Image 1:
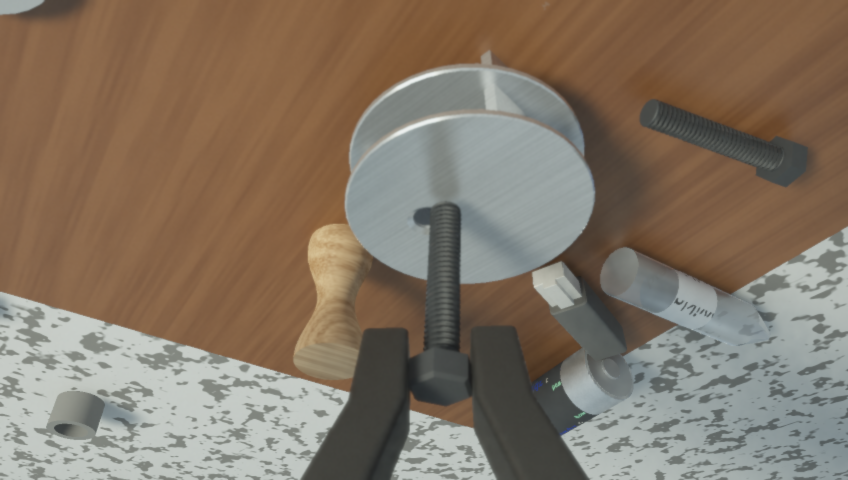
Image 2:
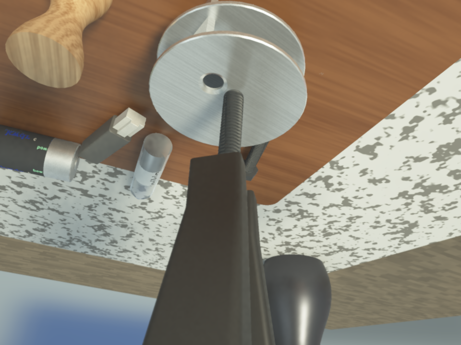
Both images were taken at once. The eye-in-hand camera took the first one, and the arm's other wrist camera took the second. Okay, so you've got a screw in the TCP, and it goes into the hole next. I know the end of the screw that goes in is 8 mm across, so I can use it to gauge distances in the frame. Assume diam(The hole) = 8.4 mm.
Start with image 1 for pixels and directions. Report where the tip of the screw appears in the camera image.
(445, 211)
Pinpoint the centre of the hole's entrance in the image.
(428, 221)
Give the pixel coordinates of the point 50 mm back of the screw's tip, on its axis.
(440, 391)
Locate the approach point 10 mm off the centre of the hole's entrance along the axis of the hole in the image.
(429, 250)
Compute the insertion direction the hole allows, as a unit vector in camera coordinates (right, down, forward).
[0.00, -0.77, 0.64]
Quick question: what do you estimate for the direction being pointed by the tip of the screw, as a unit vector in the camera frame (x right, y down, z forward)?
[0.05, -0.75, 0.66]
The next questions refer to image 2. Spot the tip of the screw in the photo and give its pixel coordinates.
(233, 96)
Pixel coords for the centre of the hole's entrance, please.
(212, 84)
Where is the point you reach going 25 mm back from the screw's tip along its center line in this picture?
(229, 146)
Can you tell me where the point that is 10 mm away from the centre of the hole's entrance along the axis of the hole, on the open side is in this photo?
(210, 103)
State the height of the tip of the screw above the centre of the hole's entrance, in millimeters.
3 mm
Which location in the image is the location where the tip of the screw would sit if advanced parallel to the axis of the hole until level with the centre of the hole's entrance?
(234, 90)
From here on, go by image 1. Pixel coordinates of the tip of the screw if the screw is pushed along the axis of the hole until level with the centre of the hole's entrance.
(445, 201)
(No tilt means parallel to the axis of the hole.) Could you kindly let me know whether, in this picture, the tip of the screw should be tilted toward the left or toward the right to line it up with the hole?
The tip should be tilted toward the left.
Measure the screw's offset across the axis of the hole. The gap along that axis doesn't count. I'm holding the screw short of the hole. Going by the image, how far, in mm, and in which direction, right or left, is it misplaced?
4 mm, right
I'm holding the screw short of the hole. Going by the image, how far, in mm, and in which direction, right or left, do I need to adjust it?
4 mm, left
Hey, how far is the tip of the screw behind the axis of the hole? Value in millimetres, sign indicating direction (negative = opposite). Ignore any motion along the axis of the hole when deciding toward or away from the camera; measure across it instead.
-8
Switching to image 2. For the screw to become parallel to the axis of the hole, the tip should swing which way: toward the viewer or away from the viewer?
toward
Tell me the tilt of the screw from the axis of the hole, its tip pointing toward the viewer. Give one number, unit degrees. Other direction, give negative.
-3
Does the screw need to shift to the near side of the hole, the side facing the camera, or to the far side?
near
